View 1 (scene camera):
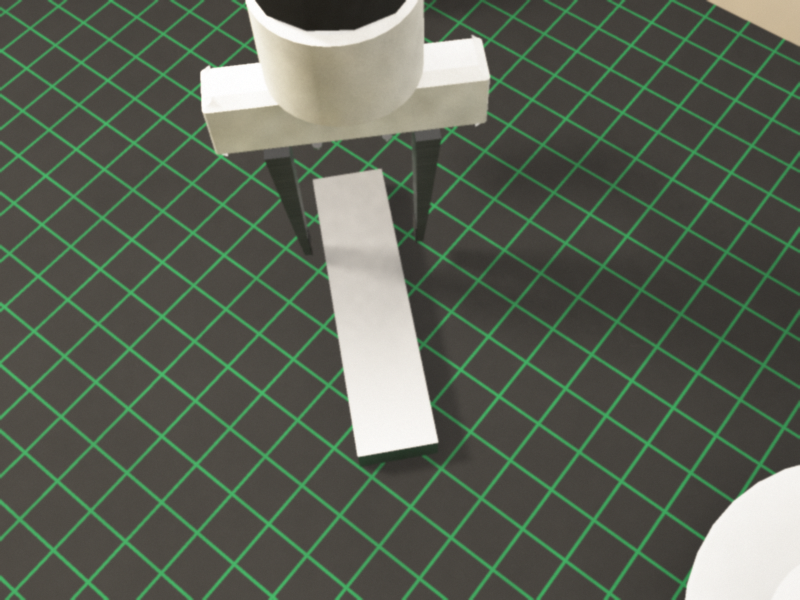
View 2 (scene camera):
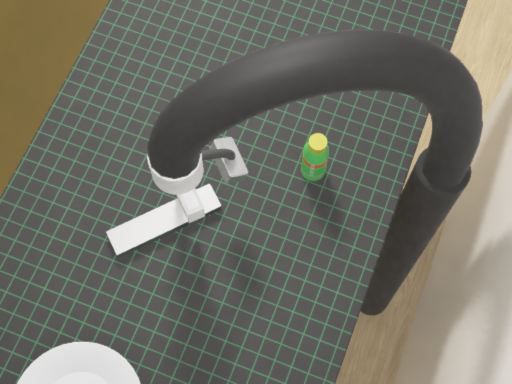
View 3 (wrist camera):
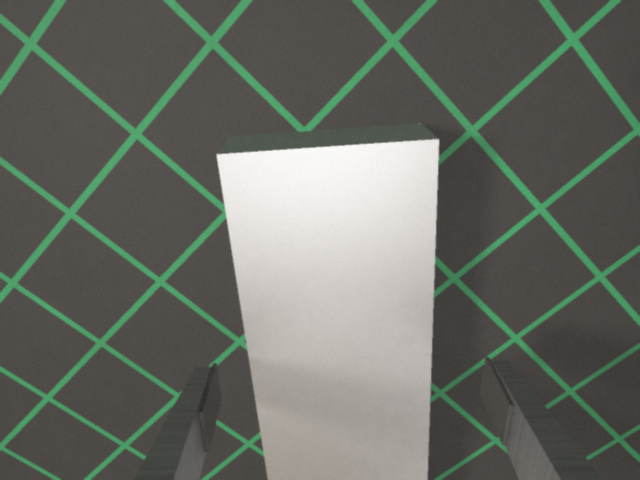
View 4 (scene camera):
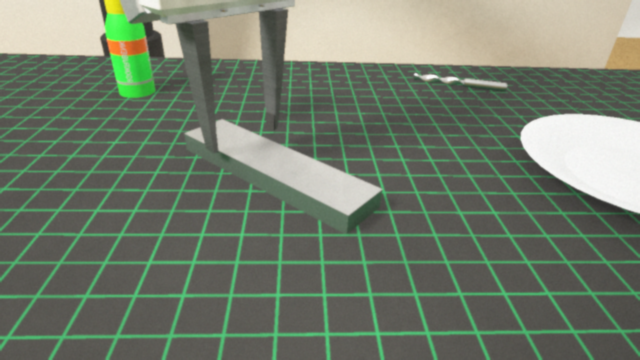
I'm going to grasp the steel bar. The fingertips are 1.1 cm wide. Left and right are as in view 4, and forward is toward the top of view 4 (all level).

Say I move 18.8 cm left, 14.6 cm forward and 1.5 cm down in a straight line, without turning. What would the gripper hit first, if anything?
The bottle
